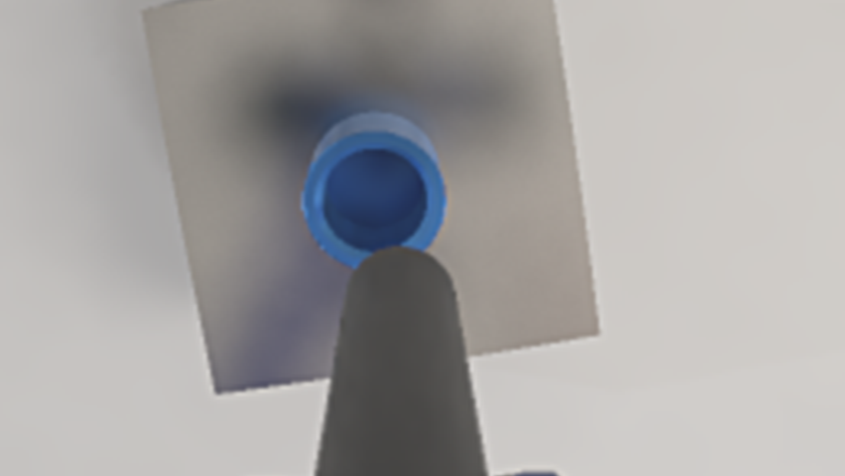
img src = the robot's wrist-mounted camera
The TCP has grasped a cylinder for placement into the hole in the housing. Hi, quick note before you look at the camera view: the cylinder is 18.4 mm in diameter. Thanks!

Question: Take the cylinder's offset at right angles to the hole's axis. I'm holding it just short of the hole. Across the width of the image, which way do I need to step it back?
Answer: To the left.
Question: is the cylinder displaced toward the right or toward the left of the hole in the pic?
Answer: toward the right
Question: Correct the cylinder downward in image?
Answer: No
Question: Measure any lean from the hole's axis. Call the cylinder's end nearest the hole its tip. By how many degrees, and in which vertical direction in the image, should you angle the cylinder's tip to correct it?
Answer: 2° up
